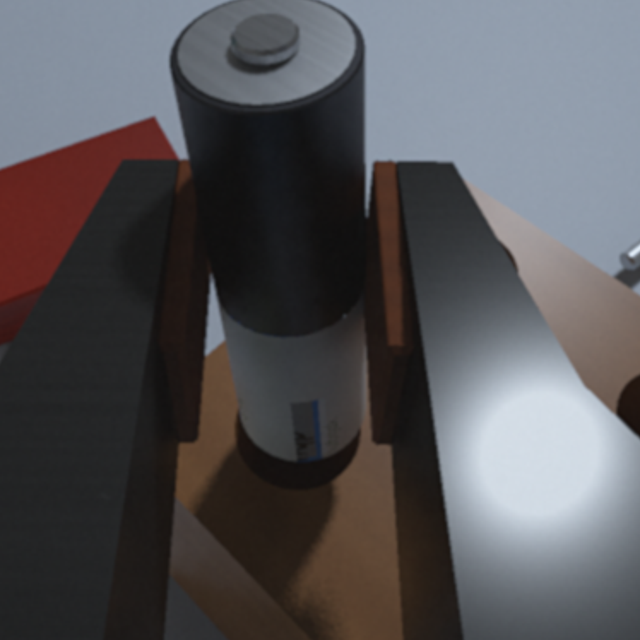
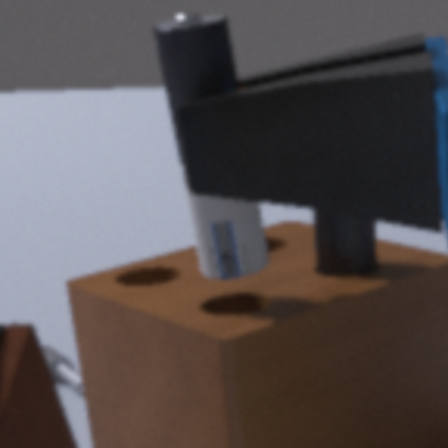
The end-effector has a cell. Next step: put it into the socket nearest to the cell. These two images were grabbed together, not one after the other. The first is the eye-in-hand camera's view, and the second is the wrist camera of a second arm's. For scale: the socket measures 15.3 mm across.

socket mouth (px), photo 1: [297, 428]
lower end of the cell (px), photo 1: [302, 404]
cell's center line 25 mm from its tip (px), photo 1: [288, 264]
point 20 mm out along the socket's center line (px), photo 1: [300, 344]
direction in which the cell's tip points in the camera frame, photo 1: [0.07, 0.69, 0.72]
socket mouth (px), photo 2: [235, 304]
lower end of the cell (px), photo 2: [236, 267]
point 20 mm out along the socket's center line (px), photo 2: [226, 211]
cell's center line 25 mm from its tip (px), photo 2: [214, 150]
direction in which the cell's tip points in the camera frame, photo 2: [0.11, 0.89, 0.44]
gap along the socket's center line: 7.9 mm
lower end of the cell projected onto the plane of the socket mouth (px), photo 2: [239, 303]
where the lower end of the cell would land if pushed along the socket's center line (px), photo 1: [301, 433]
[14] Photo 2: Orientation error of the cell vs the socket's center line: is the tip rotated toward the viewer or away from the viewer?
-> away
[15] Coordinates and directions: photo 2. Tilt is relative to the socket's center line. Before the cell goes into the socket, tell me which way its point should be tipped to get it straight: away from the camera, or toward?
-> Toward
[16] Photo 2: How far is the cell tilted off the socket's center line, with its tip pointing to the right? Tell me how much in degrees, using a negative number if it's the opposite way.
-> 5
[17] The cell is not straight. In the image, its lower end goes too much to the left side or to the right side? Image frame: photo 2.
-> right
